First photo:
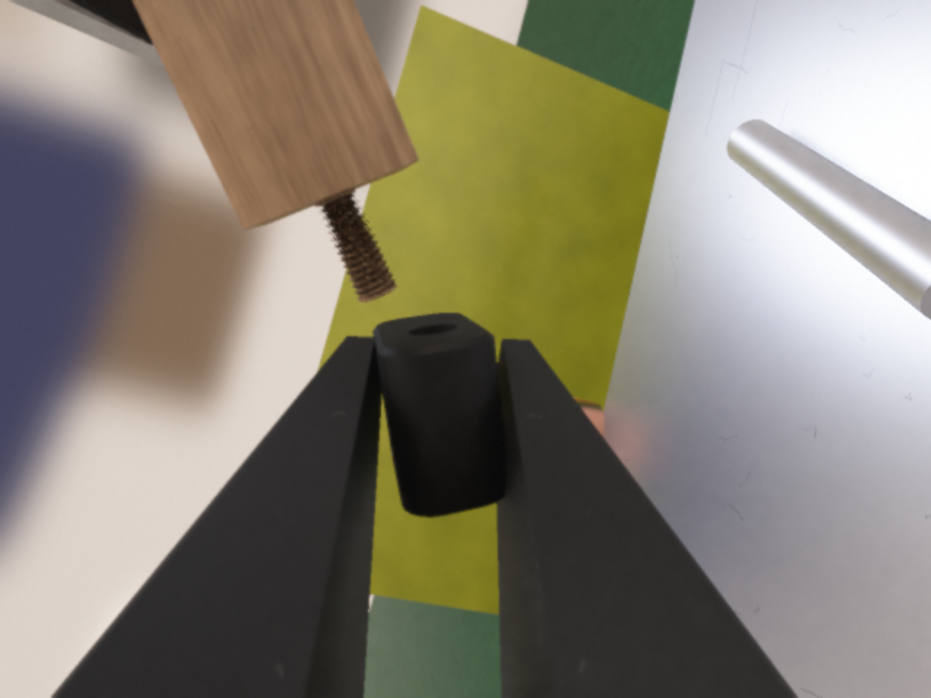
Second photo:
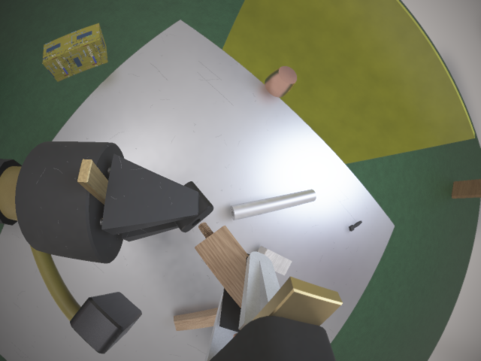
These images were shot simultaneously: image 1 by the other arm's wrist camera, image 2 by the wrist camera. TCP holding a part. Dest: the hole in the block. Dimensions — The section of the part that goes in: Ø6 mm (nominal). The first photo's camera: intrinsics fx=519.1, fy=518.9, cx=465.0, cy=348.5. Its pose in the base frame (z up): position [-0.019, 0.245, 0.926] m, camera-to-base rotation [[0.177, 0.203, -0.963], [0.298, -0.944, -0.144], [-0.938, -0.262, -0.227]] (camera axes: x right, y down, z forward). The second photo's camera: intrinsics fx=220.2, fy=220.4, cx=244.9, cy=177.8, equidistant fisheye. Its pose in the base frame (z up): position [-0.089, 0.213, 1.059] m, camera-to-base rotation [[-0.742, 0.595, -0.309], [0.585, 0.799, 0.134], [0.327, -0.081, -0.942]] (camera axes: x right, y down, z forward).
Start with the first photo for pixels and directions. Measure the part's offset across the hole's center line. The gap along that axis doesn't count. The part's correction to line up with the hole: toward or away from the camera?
Toward
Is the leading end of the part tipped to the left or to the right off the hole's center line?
right
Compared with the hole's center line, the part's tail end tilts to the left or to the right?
left
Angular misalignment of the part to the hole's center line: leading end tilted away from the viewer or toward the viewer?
away
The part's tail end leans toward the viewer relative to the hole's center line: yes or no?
yes
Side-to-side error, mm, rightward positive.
-7 mm
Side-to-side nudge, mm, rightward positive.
7 mm
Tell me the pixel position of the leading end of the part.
[378, 294]
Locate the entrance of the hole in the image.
[433, 329]
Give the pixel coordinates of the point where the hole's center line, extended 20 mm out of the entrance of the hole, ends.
[414, 182]
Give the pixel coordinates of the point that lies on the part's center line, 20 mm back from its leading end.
[314, 151]
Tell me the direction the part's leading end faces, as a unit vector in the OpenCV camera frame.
[0.35, 0.88, 0.32]
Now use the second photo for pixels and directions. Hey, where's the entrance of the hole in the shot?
[196, 222]
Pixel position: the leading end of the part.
[202, 225]
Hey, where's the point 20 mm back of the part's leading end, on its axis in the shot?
[219, 249]
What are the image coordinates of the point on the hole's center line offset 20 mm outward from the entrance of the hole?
[215, 245]
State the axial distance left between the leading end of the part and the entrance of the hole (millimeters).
6
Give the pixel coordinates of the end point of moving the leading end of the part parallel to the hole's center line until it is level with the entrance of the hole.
[196, 218]
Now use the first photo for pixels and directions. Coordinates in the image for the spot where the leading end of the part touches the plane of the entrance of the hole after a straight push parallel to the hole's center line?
[384, 334]
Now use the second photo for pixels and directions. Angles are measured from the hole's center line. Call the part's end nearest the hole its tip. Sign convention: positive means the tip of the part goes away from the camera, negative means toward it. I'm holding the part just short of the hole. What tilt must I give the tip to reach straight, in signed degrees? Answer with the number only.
-16
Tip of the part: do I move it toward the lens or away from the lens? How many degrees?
Toward the lens, 16°
